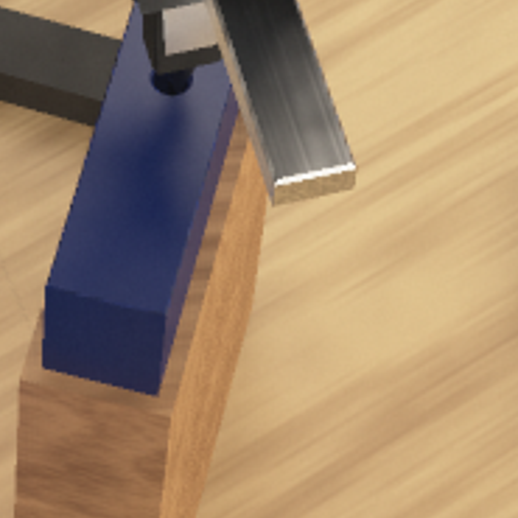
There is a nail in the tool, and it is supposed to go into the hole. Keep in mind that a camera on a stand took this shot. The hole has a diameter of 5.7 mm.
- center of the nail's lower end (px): (178, 91)
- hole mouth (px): (171, 77)
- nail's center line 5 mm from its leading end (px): (179, 73)
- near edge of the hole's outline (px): (169, 93)
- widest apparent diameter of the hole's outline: 37 px
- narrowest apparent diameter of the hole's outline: 30 px
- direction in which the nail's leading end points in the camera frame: [0.00, 0.59, 0.81]
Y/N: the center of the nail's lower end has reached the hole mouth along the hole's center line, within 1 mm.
yes
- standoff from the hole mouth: 0.2 mm
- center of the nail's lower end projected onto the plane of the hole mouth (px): (178, 91)
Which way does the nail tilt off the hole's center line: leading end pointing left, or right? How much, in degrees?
right, 2°
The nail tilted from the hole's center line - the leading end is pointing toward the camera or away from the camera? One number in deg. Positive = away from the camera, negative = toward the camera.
0
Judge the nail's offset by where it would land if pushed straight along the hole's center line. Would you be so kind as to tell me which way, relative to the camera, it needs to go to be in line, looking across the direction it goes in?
Away from the camera
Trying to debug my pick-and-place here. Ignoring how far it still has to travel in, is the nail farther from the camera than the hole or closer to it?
Closer
